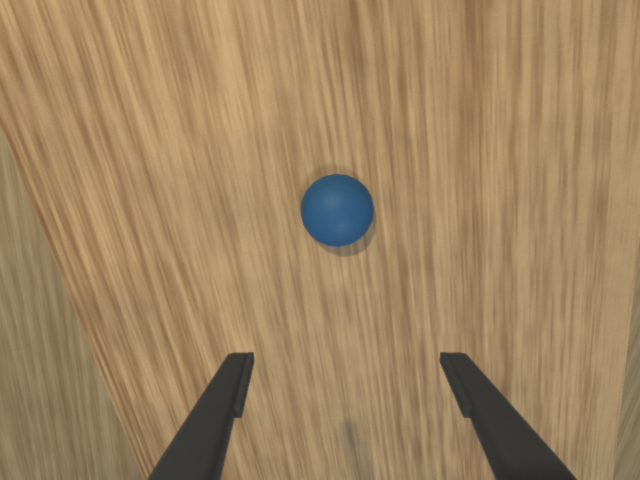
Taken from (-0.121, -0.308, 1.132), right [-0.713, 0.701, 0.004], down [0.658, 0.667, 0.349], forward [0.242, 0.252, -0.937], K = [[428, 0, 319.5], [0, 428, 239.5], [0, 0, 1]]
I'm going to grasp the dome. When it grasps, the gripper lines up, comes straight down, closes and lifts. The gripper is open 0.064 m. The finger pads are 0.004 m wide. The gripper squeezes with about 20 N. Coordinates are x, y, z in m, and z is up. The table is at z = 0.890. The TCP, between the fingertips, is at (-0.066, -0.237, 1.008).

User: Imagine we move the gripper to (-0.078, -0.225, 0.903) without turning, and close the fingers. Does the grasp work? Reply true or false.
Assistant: false
